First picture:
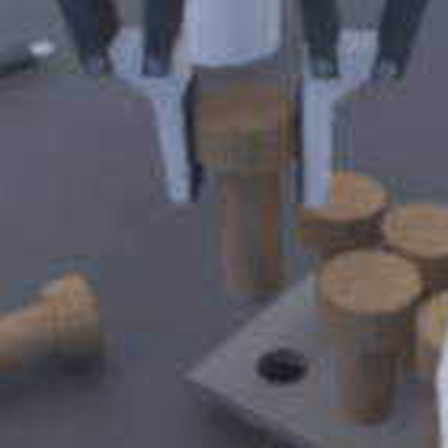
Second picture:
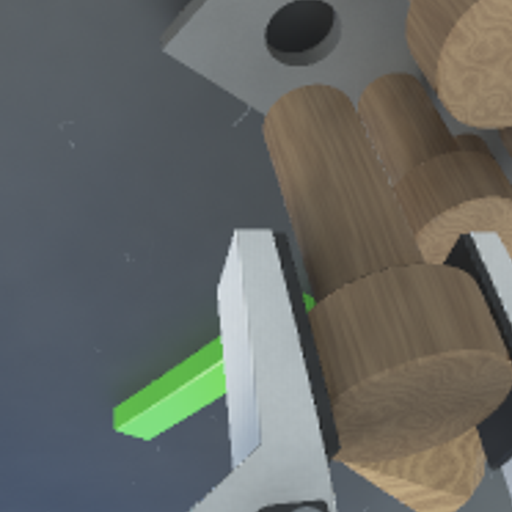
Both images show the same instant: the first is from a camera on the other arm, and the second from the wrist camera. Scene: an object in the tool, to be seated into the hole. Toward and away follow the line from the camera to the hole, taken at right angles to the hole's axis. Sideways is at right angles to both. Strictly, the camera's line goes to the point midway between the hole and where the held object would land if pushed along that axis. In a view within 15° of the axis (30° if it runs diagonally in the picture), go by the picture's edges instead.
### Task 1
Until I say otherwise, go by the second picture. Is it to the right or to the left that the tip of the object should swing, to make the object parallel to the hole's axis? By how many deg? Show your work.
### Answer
Tip at [306, 116]
50 mm back along its center line: [395, 356]
If it were straight, that would be at [395, 356]
The difference has a component of 0.0 px to the right
At about 7.63 px/mm, that's 0.0 / 7.63 = 0.0 mm
Its back end leans asin(0.0 / 50) = 0° that way
So: 0 degrees
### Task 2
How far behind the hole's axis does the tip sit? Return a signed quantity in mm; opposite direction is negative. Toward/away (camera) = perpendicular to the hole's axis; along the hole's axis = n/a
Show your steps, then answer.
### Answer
The second picture: tip at [306, 116], hole at [303, 33]
The first picture: tip at [255, 290], hole at [283, 366]
Let g be the gap along the axis, d the offset away from the second picture's camera, and s the offset to the right in the second picture
s ≈ -6.2 mm
In the second picture it looks 13.2 mm out along the axis: 0.57 g + 0.82 d + 0.03 s = 13.2
In the first picture it looks 22.0 mm out along the axis: 0.75 g - 0.6 d + 0.3 s = 22.0
Solving: g = 28.8 mm, d = -3.7 mm
So: -3.7
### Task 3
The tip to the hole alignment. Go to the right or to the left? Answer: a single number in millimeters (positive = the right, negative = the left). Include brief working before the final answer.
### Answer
Tip at [306, 116], hole at [303, 33]
Gap along the axis ≈ 28.9 mm
Pushed straight in, it lands at [270, 31]
Its miss has a component of 29.2 px to the left
Scale that way ≈ 4.74 px/mm
Offset = 29.2 / 4.74 = 6.2 mm
So: 6.2
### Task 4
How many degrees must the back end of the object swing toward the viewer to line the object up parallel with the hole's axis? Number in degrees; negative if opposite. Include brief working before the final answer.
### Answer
If it were straight, the object would be seen about 41° from end-on
It's seen about 41° from end-on
Its back end leans 41 - 41 = 0°
So: 0
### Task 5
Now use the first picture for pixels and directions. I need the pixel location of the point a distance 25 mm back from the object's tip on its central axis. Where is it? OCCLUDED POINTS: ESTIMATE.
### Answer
[251, 217]
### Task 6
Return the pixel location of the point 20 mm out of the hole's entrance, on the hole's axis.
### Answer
[281, 315]
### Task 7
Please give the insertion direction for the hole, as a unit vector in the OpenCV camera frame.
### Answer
[-0.02, 0.80, 0.59]
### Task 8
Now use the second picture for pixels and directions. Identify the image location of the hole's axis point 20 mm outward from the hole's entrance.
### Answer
[330, 88]
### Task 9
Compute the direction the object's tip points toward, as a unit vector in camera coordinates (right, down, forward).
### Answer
[-0.07, -0.72, 0.69]
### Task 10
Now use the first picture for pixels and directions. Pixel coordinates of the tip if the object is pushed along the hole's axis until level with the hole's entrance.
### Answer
[259, 365]
